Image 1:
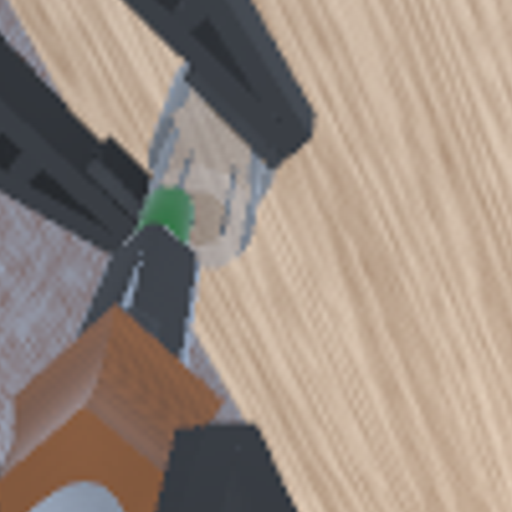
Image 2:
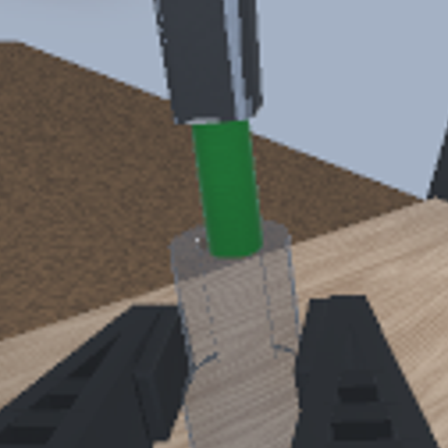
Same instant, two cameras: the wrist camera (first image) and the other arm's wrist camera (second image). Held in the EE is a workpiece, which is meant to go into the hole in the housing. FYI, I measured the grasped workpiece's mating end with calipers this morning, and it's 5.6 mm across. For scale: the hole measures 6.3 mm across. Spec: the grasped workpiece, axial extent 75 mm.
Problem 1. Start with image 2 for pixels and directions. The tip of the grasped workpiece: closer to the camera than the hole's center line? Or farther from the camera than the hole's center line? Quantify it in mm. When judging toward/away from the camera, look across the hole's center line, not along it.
3.3 mm closer
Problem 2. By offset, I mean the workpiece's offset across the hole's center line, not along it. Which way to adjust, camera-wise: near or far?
Far.
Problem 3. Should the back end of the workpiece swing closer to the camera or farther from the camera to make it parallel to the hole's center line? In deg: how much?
0 degrees
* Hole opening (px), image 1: (198, 219)
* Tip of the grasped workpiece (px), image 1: (169, 208)
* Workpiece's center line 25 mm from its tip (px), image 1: (138, 319)
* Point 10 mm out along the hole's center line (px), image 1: (188, 259)
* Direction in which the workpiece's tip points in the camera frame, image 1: [0.03, -0.44, 0.90]
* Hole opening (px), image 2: (228, 239)
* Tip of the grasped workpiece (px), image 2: (236, 248)
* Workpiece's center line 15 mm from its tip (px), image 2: (217, 99)
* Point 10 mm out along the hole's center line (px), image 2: (216, 144)
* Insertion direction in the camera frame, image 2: [0.06, 0.95, 0.32]
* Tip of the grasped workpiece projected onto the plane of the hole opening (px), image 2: (236, 249)
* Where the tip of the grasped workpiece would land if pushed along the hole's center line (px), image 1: (169, 208)
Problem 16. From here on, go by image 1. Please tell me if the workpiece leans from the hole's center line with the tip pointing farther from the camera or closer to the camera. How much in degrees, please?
0 degrees
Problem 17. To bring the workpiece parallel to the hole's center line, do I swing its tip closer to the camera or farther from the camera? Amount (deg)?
0 degrees
